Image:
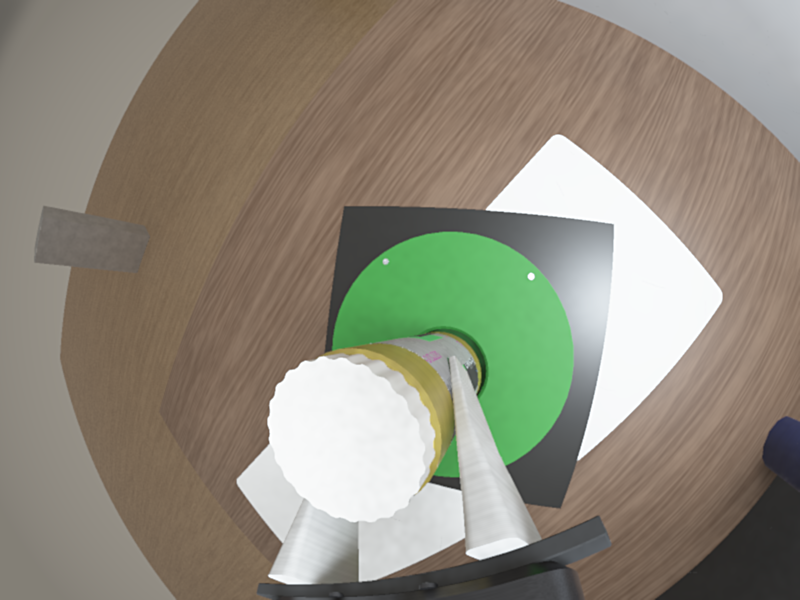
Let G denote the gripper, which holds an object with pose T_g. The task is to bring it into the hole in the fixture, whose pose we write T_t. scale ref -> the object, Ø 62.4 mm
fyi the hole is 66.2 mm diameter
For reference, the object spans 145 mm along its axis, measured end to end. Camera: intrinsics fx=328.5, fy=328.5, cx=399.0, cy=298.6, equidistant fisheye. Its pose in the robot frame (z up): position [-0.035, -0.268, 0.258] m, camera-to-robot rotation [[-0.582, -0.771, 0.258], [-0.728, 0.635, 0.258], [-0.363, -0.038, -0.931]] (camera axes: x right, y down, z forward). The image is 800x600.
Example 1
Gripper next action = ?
It's lined up and straight, so guide it straight in.
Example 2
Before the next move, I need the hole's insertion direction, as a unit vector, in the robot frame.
[0.00, 0.00, -1.00]
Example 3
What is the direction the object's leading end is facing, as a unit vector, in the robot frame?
[0.01, 0.03, -1.00]
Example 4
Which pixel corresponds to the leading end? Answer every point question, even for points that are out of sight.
[438, 374]
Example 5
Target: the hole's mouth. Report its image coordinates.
[443, 371]
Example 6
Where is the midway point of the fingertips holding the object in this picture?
[399, 393]
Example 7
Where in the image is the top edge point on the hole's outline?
[443, 328]
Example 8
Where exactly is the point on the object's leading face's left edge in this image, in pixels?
[400, 372]
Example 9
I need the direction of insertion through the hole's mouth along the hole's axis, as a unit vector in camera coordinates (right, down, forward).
[0.36, 0.04, 0.93]
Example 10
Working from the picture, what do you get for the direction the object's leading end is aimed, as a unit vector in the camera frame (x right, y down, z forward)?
[0.34, 0.05, 0.94]
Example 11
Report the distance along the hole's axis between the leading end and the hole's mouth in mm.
Hard to tell at this size: probably 0 to 24 mm. A closer look would help.
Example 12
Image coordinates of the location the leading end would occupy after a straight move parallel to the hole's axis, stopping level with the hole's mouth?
[443, 371]
